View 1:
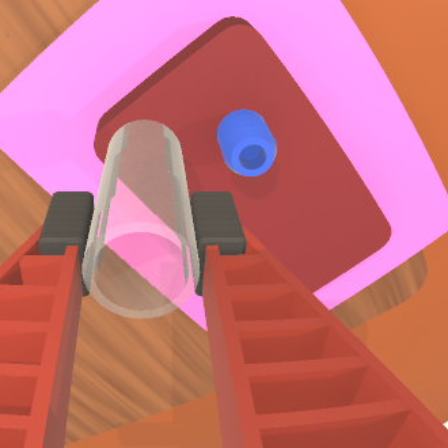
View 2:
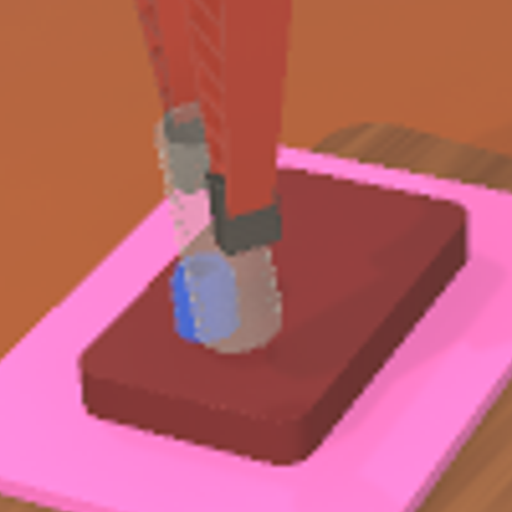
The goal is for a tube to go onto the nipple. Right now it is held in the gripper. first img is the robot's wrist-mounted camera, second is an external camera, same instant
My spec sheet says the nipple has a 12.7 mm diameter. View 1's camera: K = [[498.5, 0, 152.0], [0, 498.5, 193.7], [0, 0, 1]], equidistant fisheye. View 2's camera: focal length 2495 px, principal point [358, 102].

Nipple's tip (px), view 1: [252, 157]
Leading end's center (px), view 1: [144, 154]
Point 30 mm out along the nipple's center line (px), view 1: [285, 234]
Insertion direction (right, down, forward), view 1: [-0.02, -0.51, 0.86]
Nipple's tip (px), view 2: [202, 266]
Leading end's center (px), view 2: [240, 326]
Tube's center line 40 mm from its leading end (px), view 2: [204, 148]
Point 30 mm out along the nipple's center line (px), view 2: [188, 133]
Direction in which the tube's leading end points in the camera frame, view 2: [0.13, 0.84, 0.53]
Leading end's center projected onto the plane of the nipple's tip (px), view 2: [240, 331]
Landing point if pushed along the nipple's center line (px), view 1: [144, 152]
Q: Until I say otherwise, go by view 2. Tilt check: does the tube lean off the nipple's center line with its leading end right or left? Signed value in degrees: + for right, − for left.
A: 4.8
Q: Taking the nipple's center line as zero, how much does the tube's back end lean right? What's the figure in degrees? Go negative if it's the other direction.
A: -4.8
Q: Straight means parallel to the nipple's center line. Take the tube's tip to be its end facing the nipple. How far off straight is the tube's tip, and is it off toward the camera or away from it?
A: 2.4°, away from the camera
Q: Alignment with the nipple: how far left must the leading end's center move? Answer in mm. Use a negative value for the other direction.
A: 6.1
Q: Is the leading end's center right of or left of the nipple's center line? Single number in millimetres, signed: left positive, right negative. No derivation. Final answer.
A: -6.1
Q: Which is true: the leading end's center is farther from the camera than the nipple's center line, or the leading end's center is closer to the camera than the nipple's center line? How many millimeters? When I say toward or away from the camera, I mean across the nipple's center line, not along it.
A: Closer, 23.5 mm
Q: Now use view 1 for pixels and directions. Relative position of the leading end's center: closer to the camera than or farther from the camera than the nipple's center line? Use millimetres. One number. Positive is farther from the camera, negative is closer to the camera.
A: -7.1
